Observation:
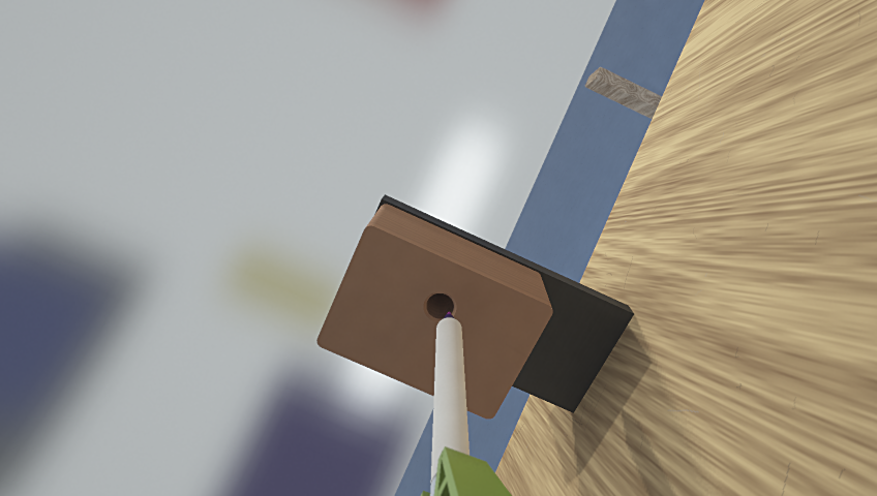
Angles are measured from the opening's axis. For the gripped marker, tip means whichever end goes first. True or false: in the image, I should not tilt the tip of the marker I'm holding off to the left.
True
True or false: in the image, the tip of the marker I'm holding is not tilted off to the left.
False
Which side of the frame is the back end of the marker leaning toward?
Right
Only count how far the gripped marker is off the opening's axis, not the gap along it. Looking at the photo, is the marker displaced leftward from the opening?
No
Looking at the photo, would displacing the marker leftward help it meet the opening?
Yes
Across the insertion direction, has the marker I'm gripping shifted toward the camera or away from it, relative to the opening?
It has shifted away from the camera.
